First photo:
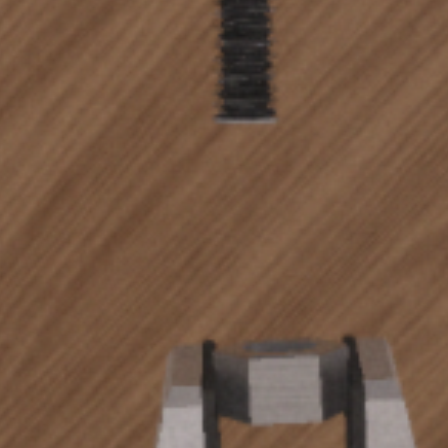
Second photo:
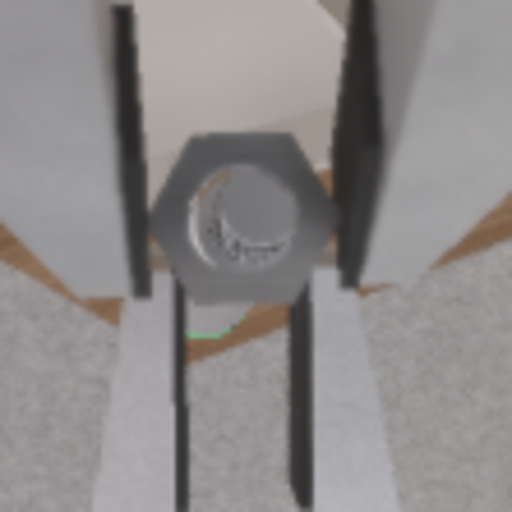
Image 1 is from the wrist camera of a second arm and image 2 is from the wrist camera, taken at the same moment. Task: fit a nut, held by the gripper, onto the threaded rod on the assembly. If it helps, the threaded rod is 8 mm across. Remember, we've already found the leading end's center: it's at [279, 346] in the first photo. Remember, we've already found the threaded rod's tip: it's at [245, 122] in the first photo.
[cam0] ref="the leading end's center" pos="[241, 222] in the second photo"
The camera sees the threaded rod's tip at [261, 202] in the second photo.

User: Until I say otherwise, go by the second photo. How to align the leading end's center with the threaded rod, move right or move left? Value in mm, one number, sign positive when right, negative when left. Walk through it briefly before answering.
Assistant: Leading end at [241, 222], threaded rod at [261, 202]
Gap along the axis ≈ 23.8 mm
Pushed straight on, it lands at [224, 252]
Its miss has a component of 37.5 px left
Scale that way ≈ 11.29 px/mm
Offset = 37.5 / 11.29 = 3.3 mm
Answer: +3.3

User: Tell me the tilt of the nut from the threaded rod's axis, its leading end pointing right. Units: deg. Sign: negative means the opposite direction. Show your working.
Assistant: Leading end at [241, 222]
10 mm back along its center line: [244, 217]
If it were straight, that would be at [249, 207]
The difference has a component of 5.5 px left
At about 13.72 px/mm, that's 5.5 / 13.72 = 0.4 mm
Its back end leans asin(0.4 / 10) = 2° that way, so its leading end points right
Answer: +2

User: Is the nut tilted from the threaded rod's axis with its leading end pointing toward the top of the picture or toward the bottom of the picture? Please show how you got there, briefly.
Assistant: Leading end at [241, 222]
10 mm back along its center line: [244, 217]
If it were straight, that would be at [249, 207]
The difference has a component of 9.3 px toward the bottom of the picture
At about 13.59 px/mm, that's 9.3 / 13.59 = 0.7 mm
Its back end leans asin(0.7 / 10) = 4° that way, so its leading end points toward the top of the picture
Answer: Up

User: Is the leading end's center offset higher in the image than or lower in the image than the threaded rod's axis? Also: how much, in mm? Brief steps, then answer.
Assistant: Leading end at [241, 222], threaded rod at [261, 202]
Gap along the axis ≈ 23.8 mm
Pushed straight on, it lands at [224, 252]
Its miss has a component of 49.3 px toward the bottom of the picture
Scale that way ≈ 11.19 px/mm
Offset = 49.3 / 11.19 = 4.4 mm
Answer: 4.4 mm lower
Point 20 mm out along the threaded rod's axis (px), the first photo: [247, 303]
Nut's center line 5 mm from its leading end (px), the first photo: [282, 394]
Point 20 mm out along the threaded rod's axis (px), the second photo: [279, 173]
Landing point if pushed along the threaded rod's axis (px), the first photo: [277, 124]

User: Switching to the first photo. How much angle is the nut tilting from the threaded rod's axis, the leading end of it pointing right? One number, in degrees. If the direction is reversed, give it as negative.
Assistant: -3

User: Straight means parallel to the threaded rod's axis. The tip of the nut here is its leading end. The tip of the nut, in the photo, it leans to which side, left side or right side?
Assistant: left
